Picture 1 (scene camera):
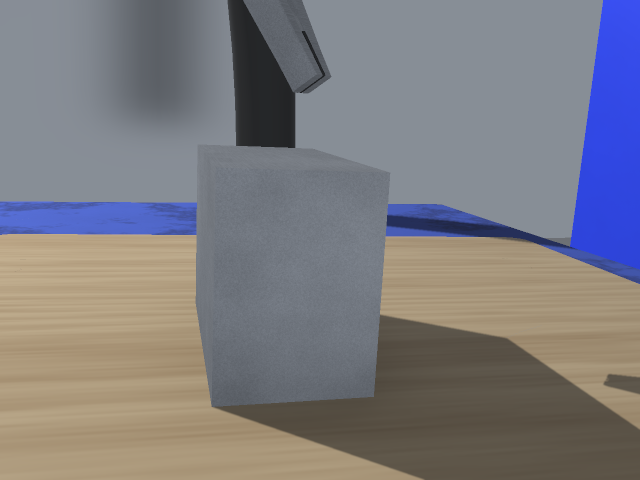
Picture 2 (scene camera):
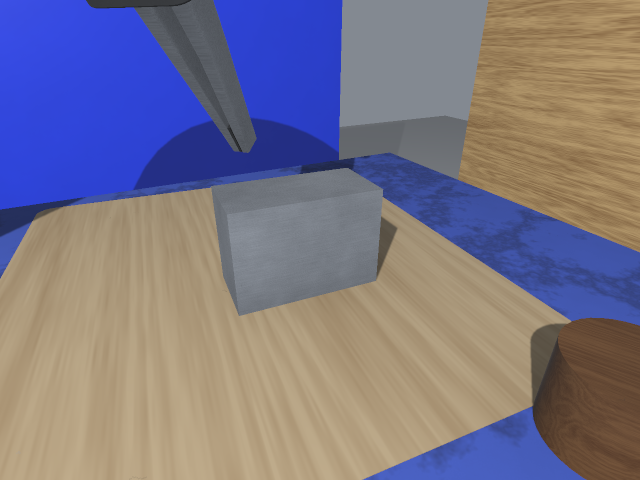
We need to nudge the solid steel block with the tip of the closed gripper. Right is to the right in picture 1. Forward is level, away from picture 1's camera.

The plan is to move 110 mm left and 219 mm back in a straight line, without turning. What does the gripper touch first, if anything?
Nothing
